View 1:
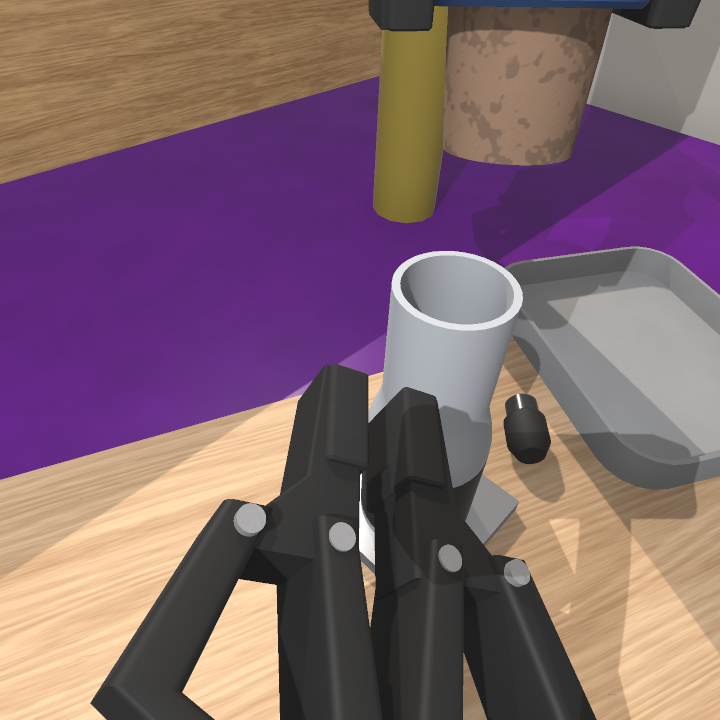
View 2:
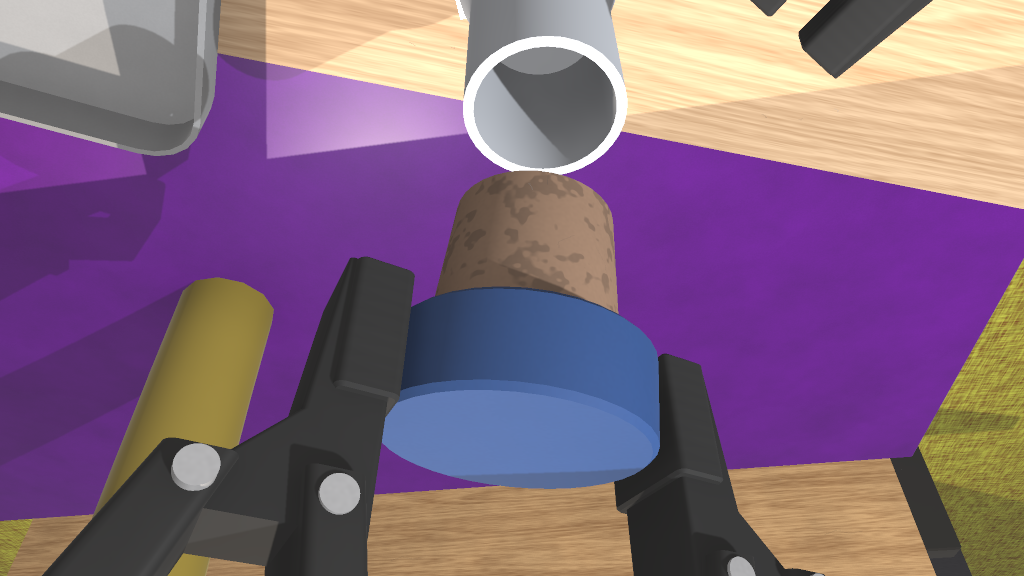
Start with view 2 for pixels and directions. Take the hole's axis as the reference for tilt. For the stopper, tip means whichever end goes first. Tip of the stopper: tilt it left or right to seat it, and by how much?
Left by 6°
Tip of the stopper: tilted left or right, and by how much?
Right by 6°
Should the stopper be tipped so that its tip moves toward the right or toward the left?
Its tip should move toward the left.
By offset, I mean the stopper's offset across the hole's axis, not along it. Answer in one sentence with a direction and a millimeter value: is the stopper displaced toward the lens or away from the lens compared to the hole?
It is displaced 4 mm toward the lens.
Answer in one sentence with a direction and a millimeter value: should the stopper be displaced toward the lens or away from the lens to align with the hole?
It should be displaced 4 mm away from the lens.
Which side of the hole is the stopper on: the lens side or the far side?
the lens side
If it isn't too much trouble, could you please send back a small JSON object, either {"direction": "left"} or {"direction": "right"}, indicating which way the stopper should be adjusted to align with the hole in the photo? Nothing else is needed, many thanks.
{"direction": "right"}
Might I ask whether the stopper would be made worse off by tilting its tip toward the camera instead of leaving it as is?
Yes
